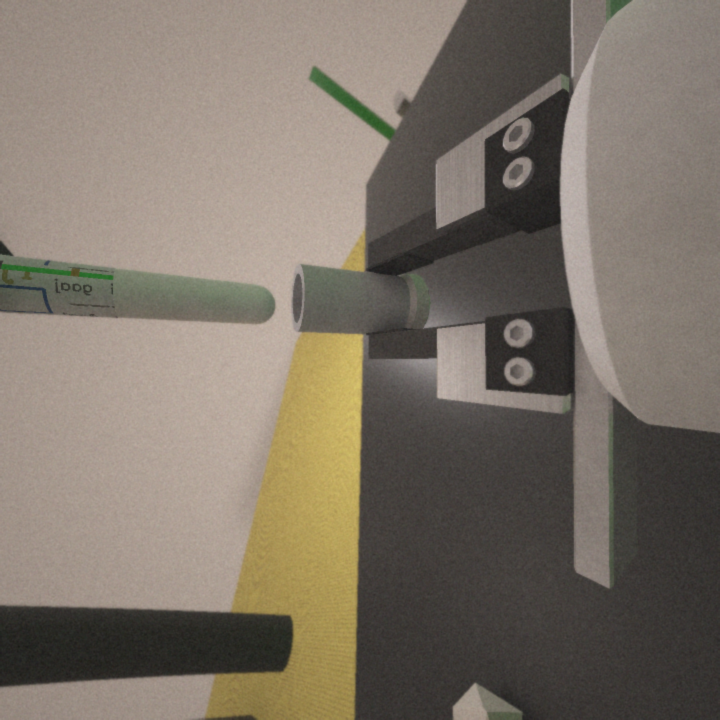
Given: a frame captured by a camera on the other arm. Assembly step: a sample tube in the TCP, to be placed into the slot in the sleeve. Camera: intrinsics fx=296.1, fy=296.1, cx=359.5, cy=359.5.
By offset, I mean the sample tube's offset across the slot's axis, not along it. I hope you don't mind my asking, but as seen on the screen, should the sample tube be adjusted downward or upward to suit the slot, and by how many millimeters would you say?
Upward, 3.2 mm
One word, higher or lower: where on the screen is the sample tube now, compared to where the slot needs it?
lower
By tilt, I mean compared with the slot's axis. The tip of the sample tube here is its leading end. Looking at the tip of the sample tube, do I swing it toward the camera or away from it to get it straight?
Toward
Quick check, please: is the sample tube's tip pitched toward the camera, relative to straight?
No
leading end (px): (274, 306)
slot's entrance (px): (297, 298)
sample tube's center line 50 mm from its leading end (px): (86, 290)
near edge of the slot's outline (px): (302, 298)
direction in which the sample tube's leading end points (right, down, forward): [0.85, -0.01, 0.52]
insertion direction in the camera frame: [0.92, 0.00, 0.39]
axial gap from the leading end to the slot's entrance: 7.6 mm
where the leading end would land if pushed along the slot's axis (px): (296, 307)
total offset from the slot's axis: 3.4 mm
